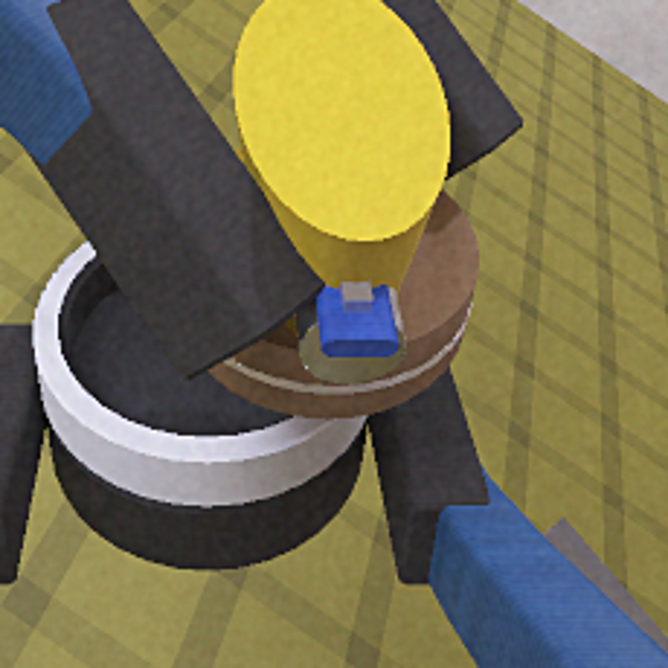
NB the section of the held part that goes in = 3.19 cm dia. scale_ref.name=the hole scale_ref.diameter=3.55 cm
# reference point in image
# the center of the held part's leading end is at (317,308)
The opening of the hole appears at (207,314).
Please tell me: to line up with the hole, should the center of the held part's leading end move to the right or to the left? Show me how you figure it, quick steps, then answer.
Leading end at (317,308), hole at (207,314)
Gap along the axis ≈ 10.9 mm
Pushed straight in, it lands at (310,373)
Its miss has a component of 105.9 px to the right
Scale that way ≈ 8.2 px/mm
Offset = 105.9 / 8.2 = 12.9 mm
So: Left
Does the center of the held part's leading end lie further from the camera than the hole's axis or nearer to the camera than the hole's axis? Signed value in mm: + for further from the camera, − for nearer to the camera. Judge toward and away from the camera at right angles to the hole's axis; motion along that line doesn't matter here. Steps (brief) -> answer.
Leading end at (317,308), hole at (207,314)
Gap along the axis ≈ 10.9 mm
Pushed straight in, it lands at (310,373)
Its miss has a component of 53.0 px nearer to the camera
Scale that way ≈ 6.11 px/mm
Offset = 53.0 / 6.11 = 8.7 mm
So: -8.7
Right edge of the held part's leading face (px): (454,315)
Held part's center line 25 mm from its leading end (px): (334,126)
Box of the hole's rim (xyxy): [65, 223, 348, 428]
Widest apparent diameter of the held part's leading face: 274 px
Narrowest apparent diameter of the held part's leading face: 197 px
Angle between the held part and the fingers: 54°
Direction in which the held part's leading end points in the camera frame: [0.01, 0.77, 0.63]
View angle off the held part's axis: 44°
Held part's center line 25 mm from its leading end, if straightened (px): (335,125)
